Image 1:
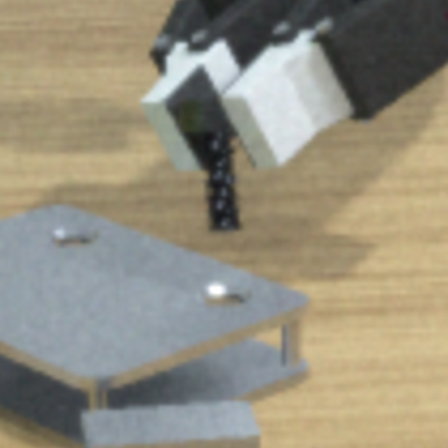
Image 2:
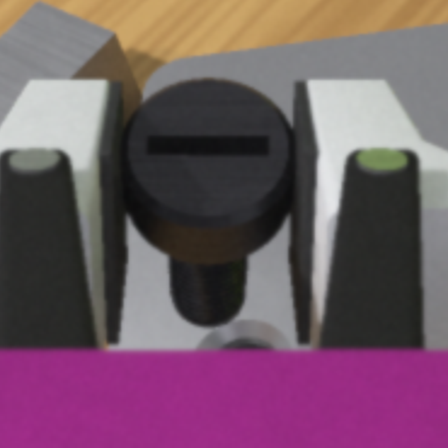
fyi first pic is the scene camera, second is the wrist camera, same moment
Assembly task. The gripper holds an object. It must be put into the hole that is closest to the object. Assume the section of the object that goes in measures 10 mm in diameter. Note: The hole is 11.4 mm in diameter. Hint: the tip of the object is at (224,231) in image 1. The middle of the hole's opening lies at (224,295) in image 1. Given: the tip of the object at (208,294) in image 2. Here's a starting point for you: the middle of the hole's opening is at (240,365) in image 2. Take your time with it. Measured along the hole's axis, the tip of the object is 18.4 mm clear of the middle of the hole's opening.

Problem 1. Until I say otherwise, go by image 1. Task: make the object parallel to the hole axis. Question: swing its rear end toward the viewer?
Yes
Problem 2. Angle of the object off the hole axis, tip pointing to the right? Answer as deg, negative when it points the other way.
4
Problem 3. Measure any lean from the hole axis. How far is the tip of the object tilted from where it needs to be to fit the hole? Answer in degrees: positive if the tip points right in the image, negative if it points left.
+4°
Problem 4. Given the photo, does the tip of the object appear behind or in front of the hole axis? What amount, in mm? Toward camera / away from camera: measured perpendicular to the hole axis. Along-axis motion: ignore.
Behind, 0.4 mm
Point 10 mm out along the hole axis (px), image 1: (224,260)
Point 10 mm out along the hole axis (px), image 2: (223,326)
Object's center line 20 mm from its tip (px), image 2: (208,220)
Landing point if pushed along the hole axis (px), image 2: (240,368)
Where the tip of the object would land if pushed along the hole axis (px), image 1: (225,294)
